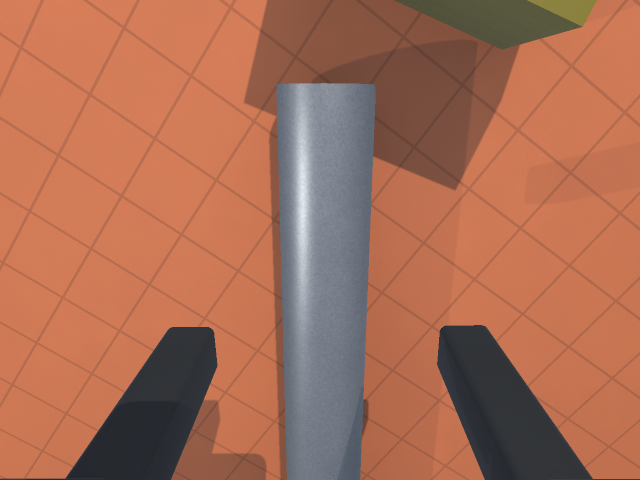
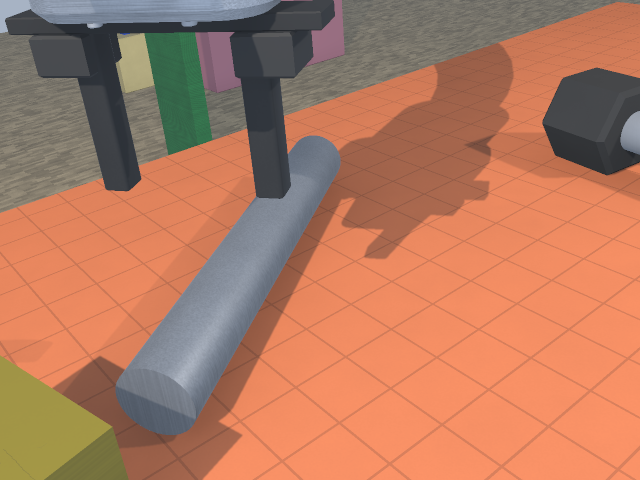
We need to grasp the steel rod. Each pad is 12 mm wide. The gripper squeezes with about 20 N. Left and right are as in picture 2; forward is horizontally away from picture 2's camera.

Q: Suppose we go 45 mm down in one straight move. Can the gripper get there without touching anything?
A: Yes
